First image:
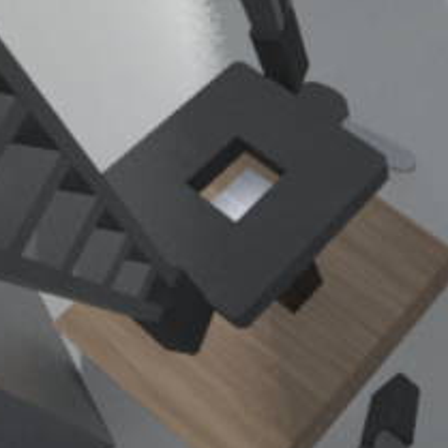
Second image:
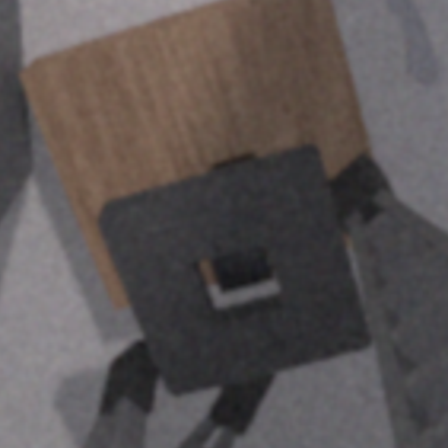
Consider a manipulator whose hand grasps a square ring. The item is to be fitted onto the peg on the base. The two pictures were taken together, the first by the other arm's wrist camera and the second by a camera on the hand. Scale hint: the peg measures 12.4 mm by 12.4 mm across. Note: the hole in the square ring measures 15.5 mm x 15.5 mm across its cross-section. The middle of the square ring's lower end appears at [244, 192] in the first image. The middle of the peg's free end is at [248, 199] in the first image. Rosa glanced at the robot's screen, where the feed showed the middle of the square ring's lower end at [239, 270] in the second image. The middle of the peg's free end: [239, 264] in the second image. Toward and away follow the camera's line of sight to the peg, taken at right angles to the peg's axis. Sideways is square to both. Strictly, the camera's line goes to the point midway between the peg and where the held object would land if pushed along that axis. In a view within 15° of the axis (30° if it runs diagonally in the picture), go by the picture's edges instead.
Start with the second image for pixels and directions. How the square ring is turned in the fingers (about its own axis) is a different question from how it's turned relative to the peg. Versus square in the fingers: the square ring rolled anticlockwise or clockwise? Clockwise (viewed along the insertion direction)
clockwise

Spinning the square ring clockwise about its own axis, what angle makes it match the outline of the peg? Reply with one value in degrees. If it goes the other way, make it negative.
0

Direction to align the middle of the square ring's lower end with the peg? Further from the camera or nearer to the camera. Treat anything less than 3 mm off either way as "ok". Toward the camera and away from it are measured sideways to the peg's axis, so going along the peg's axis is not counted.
ok
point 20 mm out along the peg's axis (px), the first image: [223, 151]
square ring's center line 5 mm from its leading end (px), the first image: [238, 181]
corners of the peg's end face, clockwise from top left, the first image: [208, 204], [248, 167], [287, 194], [247, 233]
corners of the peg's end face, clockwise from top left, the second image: [203, 247], [258, 232], [274, 280], [221, 294]
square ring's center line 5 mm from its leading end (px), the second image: [239, 281]
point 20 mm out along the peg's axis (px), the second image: [239, 311]
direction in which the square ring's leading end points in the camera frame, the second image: [0.00, -0.34, 0.94]
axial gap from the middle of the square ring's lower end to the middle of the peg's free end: 2.9 mm
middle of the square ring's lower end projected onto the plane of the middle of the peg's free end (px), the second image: [239, 263]
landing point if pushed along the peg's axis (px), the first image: [247, 199]
